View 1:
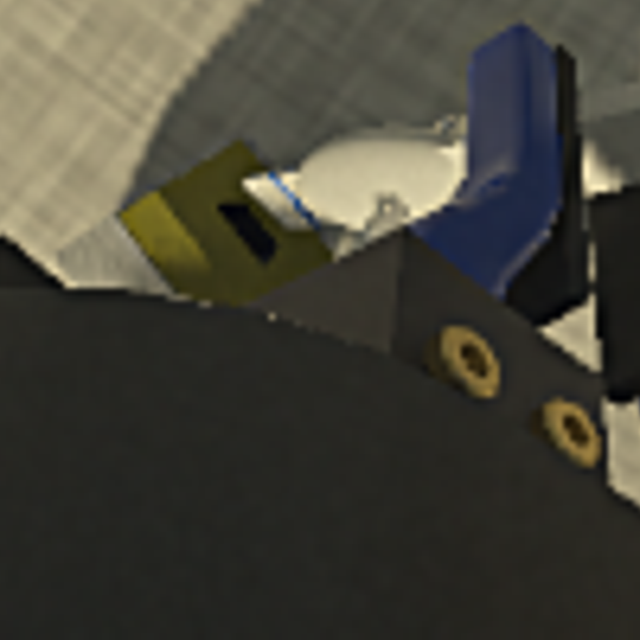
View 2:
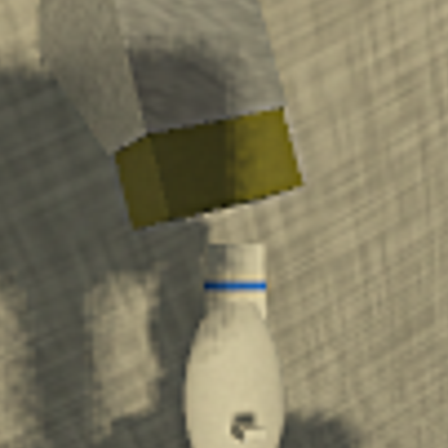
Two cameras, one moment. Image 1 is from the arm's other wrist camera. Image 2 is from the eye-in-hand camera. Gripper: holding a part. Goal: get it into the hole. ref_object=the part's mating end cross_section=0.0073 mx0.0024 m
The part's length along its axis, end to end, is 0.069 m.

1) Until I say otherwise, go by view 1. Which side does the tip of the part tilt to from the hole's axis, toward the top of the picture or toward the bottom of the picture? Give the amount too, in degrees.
Up, 15.0°
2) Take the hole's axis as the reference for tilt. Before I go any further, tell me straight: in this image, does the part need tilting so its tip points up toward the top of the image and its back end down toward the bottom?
No
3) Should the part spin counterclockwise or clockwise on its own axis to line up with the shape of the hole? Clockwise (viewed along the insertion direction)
Clockwise
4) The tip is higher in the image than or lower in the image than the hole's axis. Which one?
Higher
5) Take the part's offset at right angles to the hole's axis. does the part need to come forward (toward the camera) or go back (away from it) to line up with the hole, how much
forward, 1.5 mm
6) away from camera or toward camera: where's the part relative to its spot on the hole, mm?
away from camera, 1.5 mm
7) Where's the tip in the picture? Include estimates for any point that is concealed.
[270, 197]
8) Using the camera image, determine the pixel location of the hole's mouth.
[250, 229]
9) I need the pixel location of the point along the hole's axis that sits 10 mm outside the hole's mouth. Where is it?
[294, 203]
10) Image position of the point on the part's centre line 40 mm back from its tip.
[557, 150]
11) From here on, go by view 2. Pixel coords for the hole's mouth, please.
[216, 209]
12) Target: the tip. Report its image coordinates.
[233, 244]
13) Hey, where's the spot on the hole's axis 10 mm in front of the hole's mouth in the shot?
[237, 288]
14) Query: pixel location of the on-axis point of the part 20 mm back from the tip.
[234, 406]
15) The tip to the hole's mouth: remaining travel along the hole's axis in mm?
4.6 mm
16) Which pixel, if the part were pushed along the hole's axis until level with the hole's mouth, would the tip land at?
[224, 208]
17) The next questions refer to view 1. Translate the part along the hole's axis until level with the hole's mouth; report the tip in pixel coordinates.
[250, 210]
